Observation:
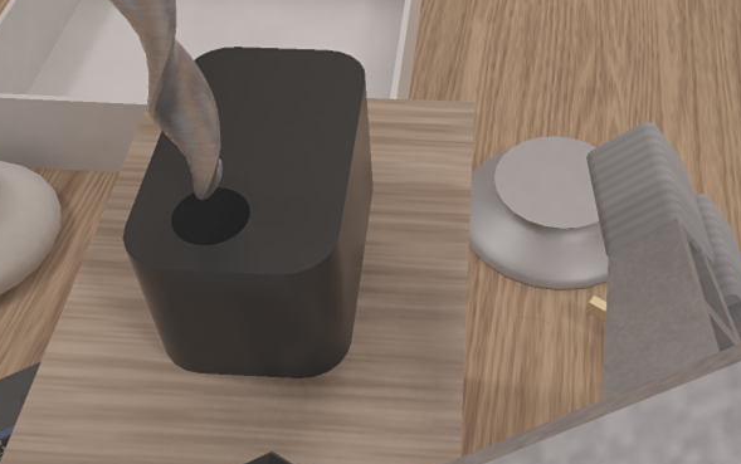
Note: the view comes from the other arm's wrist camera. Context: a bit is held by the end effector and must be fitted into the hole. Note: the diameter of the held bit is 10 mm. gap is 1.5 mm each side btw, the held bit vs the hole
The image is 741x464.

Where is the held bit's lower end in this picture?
[208, 176]

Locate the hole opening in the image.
[210, 215]

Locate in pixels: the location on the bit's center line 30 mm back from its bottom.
[154, 34]

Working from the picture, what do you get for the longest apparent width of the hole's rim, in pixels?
80 px

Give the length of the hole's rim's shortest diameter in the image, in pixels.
56 px

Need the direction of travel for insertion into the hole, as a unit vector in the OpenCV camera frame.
[0.01, 0.67, 0.74]

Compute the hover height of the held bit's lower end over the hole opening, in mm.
4.1 mm

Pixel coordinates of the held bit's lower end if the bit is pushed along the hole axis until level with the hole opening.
[212, 193]

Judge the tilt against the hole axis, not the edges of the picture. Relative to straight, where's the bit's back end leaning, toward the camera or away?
It's leaning toward the camera.

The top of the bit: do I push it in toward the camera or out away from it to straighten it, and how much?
Out away from the camera, 2 degrees

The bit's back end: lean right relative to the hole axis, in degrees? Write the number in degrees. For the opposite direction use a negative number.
-4

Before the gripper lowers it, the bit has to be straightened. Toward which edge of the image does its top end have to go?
Right

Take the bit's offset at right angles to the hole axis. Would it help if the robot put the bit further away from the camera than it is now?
No

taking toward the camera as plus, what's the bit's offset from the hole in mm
-4.9 mm
